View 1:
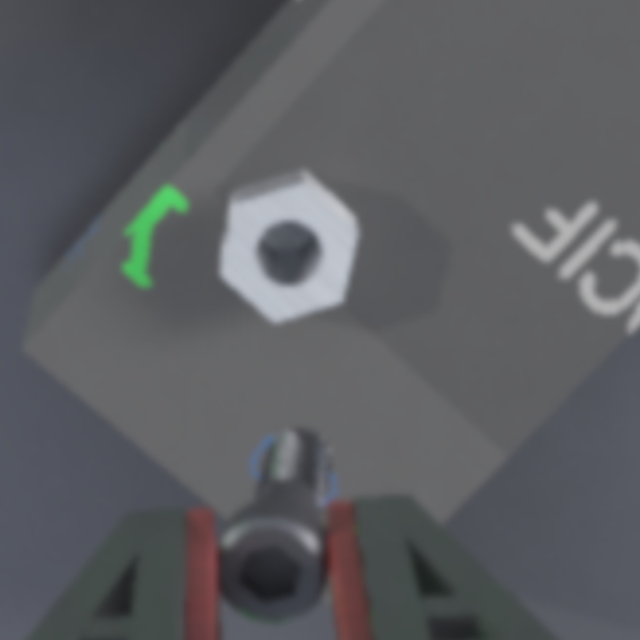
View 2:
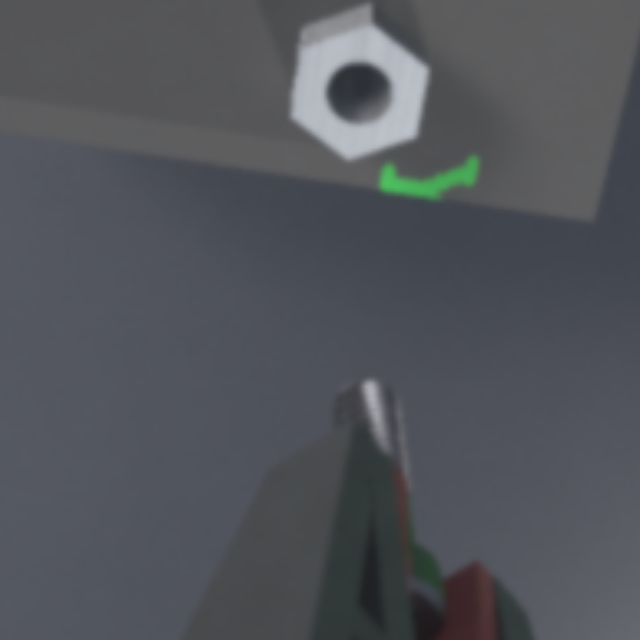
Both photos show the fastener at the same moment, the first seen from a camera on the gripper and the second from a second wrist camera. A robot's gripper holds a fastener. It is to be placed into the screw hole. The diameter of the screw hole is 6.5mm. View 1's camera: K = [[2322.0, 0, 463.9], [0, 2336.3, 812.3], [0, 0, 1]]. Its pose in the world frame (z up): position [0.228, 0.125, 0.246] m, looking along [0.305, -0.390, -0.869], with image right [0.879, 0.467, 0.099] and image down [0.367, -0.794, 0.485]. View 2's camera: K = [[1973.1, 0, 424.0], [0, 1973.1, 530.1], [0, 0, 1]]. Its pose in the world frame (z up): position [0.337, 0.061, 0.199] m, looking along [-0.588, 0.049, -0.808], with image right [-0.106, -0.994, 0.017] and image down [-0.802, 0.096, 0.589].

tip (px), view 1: [299, 456]
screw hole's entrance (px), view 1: [289, 253]
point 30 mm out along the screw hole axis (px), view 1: [301, 352]
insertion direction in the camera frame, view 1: [-0.10, -0.49, 0.87]
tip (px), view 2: [365, 405]
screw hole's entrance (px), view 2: [359, 93]
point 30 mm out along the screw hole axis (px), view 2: [356, 243]
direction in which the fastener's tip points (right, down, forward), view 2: [-0.08, -0.67, 0.74]
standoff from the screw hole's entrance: 53.6 mm
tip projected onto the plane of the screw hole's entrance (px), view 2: [369, 99]
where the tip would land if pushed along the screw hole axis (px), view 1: [278, 258]
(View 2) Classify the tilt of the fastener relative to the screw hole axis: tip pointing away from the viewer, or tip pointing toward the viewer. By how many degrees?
Can't tell exactly from this view: probably between 14° toward and 14° away. A closer look or another angle would help.
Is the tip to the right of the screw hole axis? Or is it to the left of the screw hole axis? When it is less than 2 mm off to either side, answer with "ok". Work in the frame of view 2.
ok
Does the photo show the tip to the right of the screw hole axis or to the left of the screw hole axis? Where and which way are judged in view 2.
right
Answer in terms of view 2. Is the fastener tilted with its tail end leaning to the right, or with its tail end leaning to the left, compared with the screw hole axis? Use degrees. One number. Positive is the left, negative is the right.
-4
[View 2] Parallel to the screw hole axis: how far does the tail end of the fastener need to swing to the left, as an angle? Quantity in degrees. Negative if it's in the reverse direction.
4
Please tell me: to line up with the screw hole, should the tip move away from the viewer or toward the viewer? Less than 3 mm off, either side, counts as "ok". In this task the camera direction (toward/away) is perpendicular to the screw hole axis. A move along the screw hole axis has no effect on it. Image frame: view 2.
ok
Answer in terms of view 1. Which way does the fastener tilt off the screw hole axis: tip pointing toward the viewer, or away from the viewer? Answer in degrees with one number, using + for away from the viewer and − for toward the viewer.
1
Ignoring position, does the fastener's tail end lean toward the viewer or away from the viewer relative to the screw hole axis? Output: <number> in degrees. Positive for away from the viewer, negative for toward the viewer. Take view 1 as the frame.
-1
